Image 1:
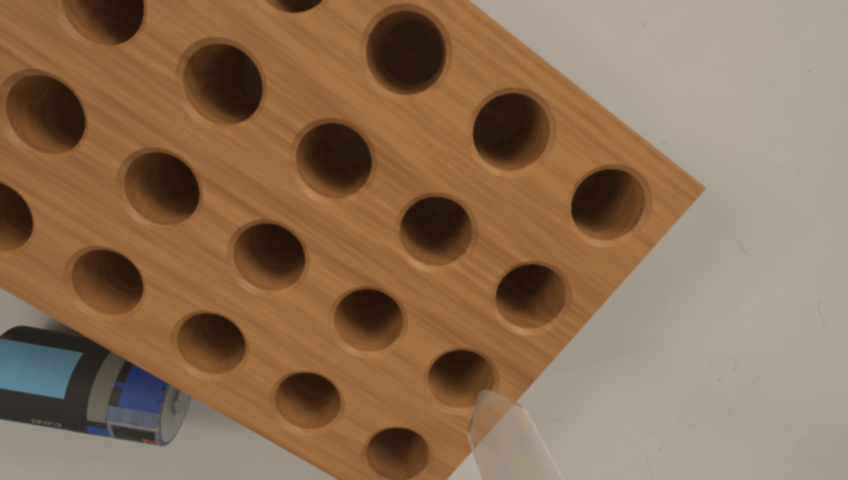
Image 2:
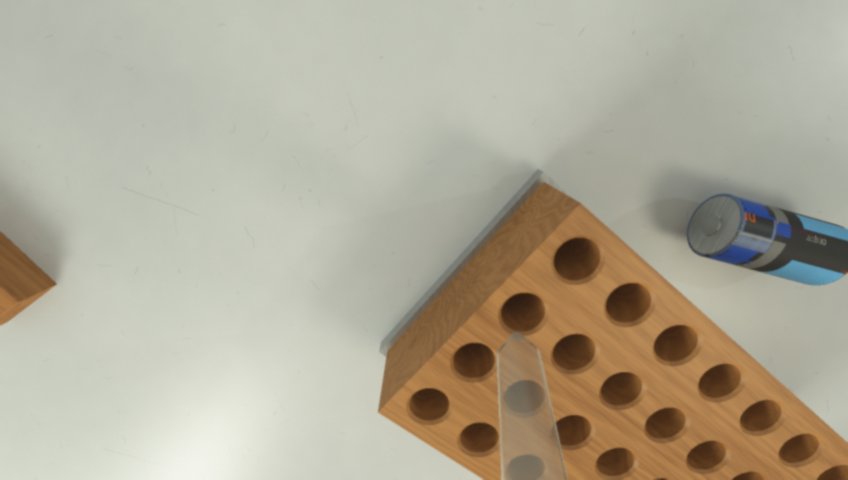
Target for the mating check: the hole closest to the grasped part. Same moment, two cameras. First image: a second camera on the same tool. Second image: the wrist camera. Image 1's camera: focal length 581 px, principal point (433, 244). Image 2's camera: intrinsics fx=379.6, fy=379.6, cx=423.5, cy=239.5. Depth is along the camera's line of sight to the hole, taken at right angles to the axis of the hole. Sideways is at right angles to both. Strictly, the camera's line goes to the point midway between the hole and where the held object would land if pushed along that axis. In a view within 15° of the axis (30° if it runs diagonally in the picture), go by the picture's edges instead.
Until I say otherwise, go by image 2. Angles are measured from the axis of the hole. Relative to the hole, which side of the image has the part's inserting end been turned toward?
Right
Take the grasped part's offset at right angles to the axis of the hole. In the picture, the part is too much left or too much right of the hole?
Too much left
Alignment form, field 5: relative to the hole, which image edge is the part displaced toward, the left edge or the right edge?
Left edge
